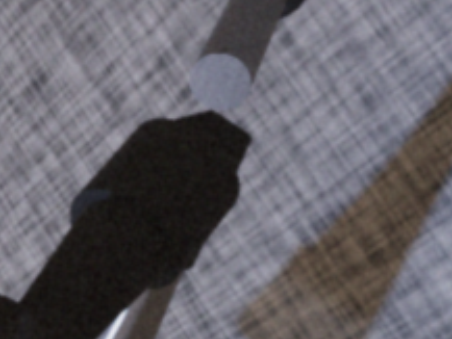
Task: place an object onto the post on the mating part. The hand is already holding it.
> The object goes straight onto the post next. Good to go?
Not yet. Swing the object's tail end 12° to the right and 24° nearer to the camera, pivoting on its leading end. Move the object 1.2 mm further from the camera. Then guide it straight on.
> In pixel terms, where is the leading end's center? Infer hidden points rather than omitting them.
[185, 165]
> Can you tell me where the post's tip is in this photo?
[219, 82]
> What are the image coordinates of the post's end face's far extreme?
[208, 107]
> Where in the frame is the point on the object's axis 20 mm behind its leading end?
[75, 297]
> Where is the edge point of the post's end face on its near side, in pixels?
[232, 56]
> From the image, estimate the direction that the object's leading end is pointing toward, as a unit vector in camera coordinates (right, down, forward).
[0.61, -0.62, 0.50]
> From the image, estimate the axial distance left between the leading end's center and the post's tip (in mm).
25.5 mm
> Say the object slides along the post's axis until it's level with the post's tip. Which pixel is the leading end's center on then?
[227, 74]
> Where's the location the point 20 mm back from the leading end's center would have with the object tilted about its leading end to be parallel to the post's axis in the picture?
[142, 259]
